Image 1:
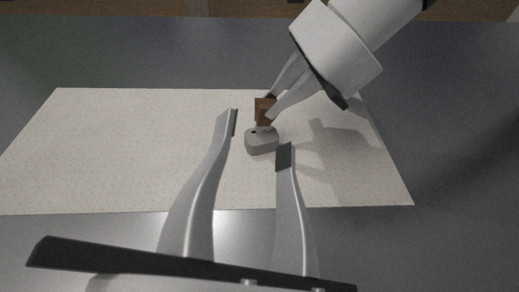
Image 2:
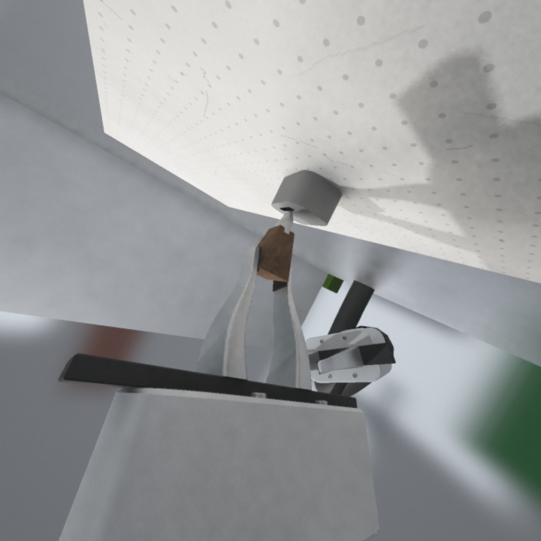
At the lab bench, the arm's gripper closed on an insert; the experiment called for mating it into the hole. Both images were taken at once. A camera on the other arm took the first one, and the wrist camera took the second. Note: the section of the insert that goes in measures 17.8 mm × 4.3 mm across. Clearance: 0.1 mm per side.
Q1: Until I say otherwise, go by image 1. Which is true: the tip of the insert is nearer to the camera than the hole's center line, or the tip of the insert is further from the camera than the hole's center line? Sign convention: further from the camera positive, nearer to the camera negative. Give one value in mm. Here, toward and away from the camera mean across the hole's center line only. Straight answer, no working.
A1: -3

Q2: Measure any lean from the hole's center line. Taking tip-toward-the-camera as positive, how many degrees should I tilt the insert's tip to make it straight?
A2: -7 degrees

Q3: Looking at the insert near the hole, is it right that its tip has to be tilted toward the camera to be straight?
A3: No

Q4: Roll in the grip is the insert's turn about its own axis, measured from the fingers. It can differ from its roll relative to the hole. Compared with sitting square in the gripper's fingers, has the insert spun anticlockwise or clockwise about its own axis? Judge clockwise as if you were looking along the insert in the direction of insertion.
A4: Anticlockwise

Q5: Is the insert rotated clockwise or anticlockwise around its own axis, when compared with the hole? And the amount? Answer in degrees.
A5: Clockwise, 1°

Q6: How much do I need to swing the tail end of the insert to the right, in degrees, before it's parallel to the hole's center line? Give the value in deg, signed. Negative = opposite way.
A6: -13

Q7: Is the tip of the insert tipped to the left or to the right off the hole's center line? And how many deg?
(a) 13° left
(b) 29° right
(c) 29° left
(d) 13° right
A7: a

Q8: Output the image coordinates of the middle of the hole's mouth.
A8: [258, 131]

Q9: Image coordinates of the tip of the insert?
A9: [258, 131]

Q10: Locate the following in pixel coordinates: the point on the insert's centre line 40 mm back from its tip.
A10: [268, 105]

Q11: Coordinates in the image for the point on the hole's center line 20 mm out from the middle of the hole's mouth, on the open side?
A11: [259, 119]

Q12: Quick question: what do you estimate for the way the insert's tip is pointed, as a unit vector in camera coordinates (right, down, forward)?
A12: [-0.27, 0.71, 0.65]

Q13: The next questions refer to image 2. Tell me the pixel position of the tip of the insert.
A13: [288, 212]

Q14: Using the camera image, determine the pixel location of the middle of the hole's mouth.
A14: [286, 209]

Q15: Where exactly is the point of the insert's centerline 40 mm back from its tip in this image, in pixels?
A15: [265, 270]

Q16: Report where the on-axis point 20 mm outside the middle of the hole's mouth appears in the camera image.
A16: [272, 238]

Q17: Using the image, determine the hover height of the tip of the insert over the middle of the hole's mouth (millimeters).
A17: 1 mm

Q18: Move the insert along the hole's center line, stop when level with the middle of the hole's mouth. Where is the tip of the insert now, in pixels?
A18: [289, 211]

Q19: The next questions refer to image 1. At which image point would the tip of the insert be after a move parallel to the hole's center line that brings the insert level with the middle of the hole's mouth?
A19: [258, 132]

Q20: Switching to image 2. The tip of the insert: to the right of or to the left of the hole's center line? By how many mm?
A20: Right, 2 mm

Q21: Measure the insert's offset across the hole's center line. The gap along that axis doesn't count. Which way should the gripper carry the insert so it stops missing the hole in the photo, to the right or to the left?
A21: It should carry it to the left.
